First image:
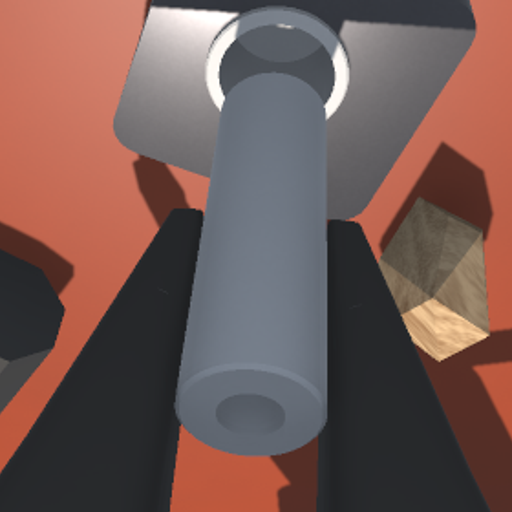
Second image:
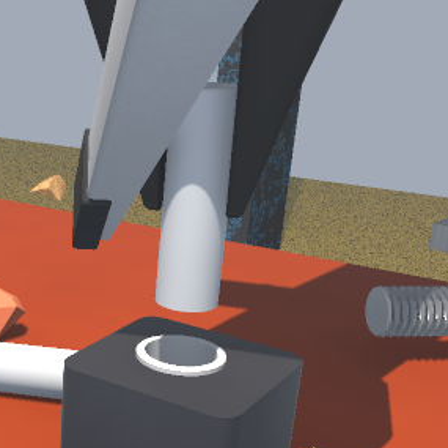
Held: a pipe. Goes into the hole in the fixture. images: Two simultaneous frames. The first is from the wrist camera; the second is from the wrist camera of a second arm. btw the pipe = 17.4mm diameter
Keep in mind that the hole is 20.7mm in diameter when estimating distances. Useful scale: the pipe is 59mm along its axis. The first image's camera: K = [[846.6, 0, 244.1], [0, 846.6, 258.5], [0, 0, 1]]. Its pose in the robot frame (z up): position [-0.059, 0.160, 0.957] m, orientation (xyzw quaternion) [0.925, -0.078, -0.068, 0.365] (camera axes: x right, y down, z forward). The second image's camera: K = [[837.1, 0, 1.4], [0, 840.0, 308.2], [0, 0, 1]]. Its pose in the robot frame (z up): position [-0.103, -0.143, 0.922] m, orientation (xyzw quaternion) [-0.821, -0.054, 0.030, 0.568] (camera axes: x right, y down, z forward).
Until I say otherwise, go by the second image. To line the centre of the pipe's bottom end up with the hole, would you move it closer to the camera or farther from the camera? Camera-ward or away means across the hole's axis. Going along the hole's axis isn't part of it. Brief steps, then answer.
The second image: tip at (186,301), hole at (181,351)
The first image: tip at (273,119), hole at (276,78)
Let g be the gap along the axis, d the offset away from the second image's camera, and s the offset to the right in the second image
s ≈ 0.1 mm
In the second image it looks 14.2 mm out along the axis: 0.92 g + 0.39 d = 14.2
In the first image it looks 6.6 mm out along the axis: 0.52 g - 0.85 d - 0.11 s = 6.6
Solving: g = 14.9 mm, d = 1.3 mm
Answer: Closer

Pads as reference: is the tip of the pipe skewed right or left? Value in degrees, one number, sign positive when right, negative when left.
0

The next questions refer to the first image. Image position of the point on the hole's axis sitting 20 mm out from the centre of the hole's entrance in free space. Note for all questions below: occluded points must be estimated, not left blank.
(271,144)

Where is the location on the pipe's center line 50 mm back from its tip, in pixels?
(255,353)

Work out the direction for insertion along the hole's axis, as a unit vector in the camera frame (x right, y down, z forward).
[0.07, -0.69, 0.72]

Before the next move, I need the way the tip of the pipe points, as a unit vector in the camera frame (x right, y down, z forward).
[0.07, -0.69, 0.72]

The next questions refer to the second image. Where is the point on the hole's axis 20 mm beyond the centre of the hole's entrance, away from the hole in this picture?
(187,285)

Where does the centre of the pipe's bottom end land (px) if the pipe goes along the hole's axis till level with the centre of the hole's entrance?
(181,349)

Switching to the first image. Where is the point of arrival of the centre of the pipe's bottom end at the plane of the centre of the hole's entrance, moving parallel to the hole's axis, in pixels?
(276,71)
